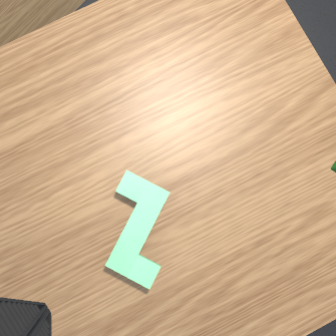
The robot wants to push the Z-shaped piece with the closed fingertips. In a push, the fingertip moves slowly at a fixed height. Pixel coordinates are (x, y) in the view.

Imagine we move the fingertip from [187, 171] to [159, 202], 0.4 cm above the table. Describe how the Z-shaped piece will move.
It slides along with almost no turn.
